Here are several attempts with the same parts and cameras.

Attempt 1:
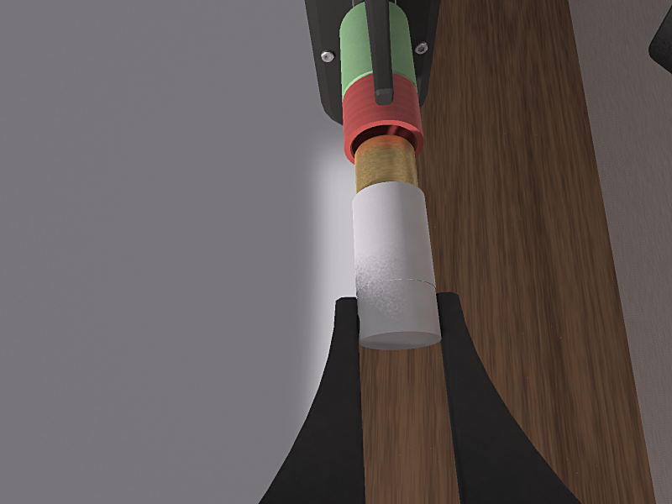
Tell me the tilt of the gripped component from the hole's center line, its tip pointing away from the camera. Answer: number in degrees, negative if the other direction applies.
0
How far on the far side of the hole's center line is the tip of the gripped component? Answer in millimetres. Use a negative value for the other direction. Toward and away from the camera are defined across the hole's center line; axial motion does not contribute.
0
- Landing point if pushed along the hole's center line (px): (383, 147)

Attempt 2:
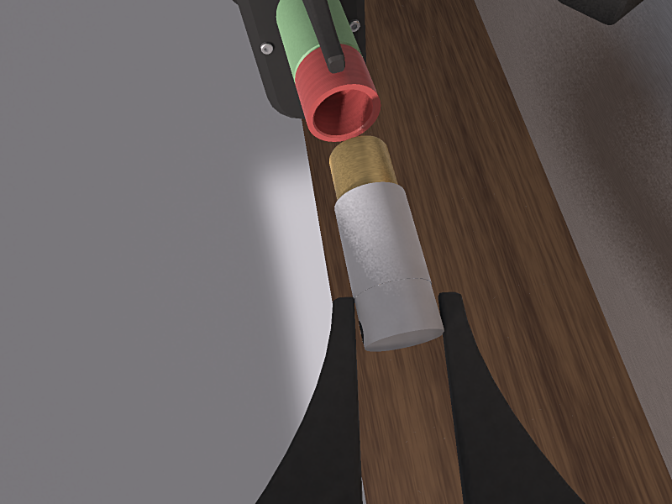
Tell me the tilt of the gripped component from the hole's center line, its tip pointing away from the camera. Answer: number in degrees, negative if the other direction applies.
-1
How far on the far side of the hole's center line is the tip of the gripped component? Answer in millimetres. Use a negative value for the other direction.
0
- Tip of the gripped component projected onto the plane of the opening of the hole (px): (344, 114)

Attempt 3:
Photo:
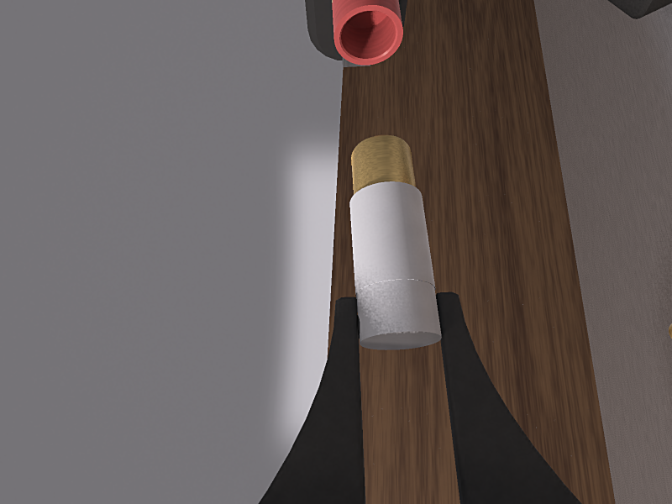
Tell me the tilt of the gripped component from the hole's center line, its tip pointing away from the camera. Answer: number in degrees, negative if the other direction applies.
0
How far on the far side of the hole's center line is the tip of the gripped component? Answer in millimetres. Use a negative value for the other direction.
0
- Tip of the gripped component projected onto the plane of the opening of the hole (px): (368, 37)

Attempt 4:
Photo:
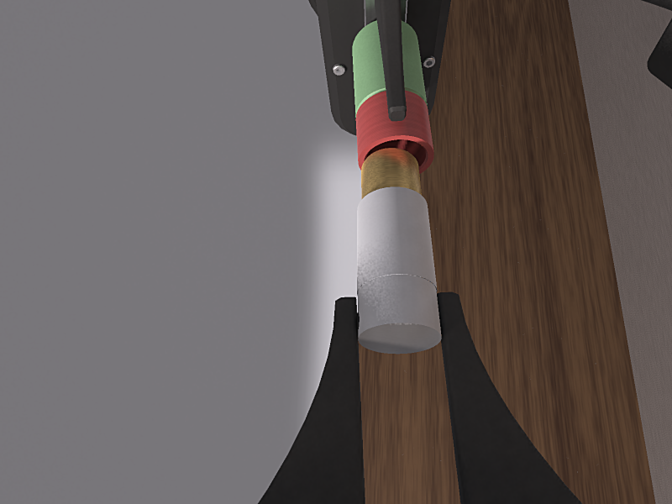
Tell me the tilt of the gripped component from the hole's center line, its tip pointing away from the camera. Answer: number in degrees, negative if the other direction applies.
9
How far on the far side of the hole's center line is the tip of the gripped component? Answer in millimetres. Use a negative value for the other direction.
-1
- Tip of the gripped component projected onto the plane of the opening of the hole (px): (388, 158)

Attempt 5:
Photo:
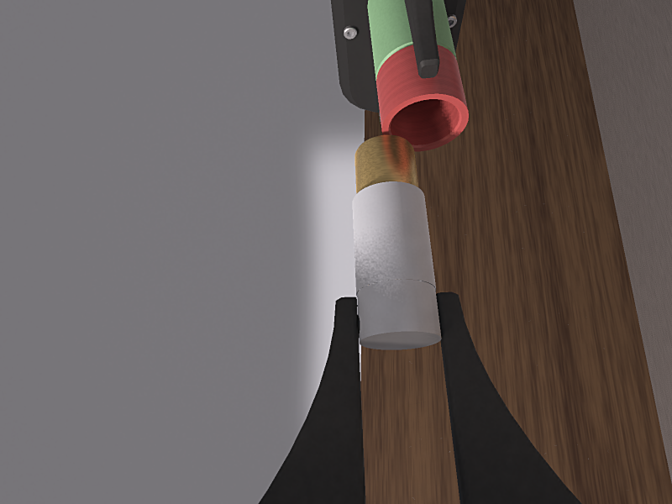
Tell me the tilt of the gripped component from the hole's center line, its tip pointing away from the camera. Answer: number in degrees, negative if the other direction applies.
1
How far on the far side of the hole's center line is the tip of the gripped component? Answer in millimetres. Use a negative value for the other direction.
8
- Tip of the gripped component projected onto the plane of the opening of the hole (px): (383, 149)

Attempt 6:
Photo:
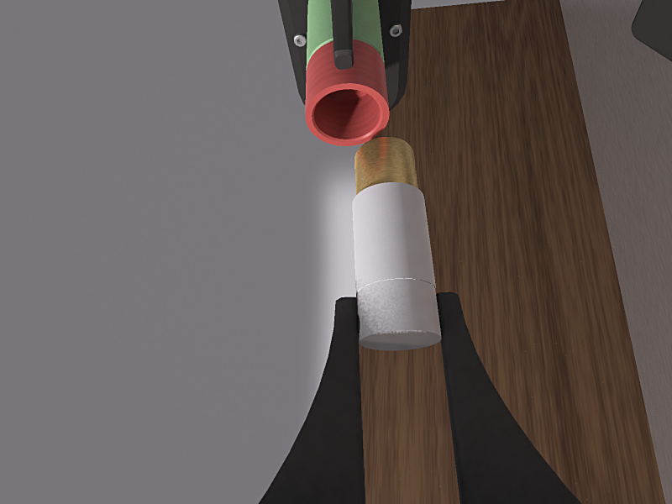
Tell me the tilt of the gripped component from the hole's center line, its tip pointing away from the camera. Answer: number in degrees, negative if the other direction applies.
-2
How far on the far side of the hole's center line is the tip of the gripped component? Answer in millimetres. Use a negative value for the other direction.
12
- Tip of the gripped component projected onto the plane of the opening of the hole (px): (382, 142)

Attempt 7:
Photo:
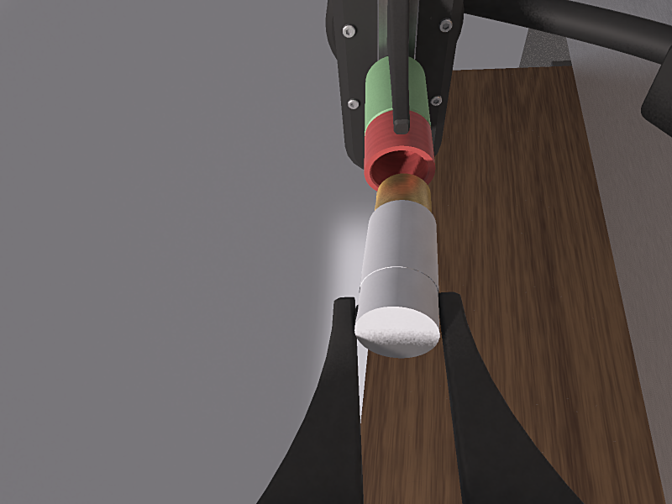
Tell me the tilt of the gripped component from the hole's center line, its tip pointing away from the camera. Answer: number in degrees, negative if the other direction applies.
14
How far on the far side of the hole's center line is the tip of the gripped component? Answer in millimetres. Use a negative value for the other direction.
2
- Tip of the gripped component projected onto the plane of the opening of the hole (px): (402, 175)

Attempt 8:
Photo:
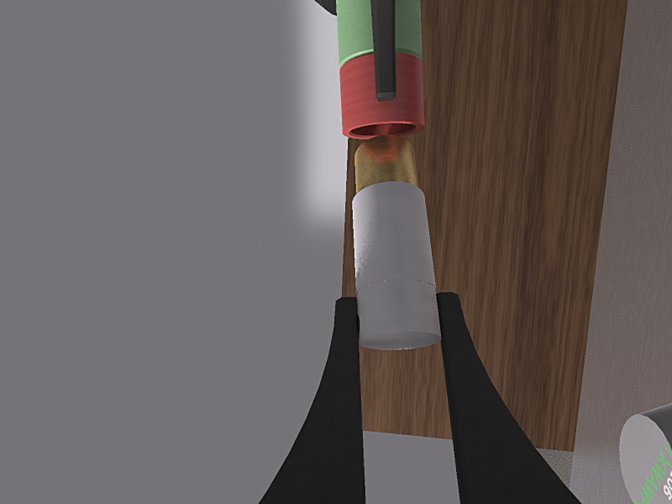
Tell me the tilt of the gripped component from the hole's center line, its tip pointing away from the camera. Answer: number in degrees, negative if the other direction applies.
29
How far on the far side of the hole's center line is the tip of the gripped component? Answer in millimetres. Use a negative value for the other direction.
2
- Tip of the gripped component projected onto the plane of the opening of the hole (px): (383, 132)
